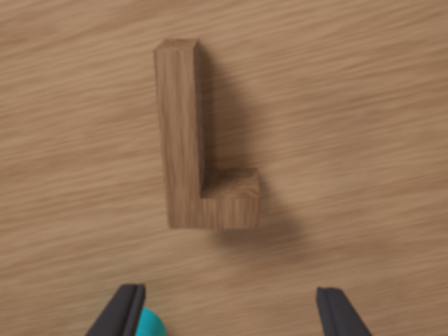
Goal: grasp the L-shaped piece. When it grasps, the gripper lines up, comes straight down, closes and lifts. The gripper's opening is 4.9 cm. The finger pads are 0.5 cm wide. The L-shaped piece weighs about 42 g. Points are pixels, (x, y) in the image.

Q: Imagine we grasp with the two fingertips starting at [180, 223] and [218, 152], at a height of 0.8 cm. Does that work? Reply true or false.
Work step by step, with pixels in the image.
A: Way in: clear.
The fingers overlap it by 2.7 cm from their tips.
Width at the pads: 2.1 cm
Once gripped, the pads press on it about 25° from head-on.
Weight: about 42 g
Center of mass: [195, 150], 2.4 cm horizontally from the middle of where it's gripped
The pads can hold that.
Answer: true
